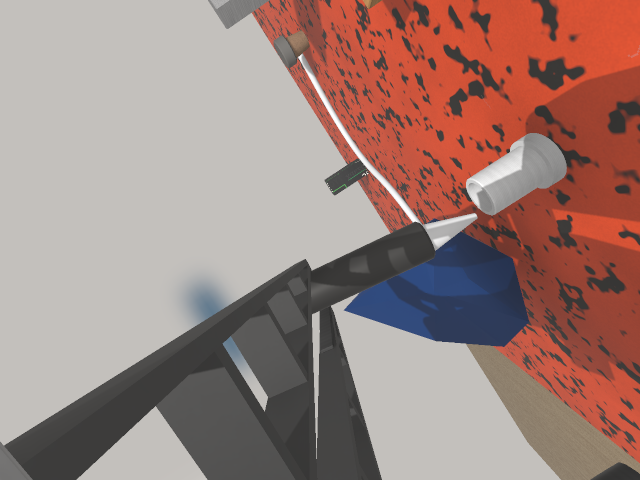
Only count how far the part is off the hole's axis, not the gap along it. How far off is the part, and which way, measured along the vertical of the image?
4.8 mm toward the bottom

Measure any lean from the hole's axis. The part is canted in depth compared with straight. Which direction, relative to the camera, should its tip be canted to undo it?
Away from the camera

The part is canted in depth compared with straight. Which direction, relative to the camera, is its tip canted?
Toward the camera

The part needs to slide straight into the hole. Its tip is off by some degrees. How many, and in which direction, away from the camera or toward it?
2 degrees, toward the camera.

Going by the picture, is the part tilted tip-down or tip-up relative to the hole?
tip-down

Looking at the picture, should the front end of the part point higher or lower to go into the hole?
higher

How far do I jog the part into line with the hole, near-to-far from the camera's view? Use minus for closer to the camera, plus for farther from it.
-7.1 mm
